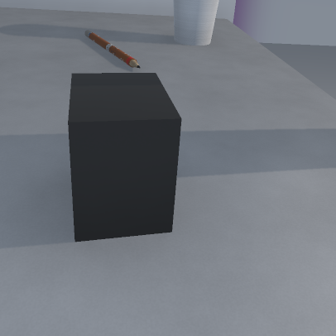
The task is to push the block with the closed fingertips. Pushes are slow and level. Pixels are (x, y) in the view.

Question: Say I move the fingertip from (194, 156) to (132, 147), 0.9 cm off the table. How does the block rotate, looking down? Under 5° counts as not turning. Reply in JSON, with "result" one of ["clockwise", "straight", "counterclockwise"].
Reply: {"result": "counterclockwise"}
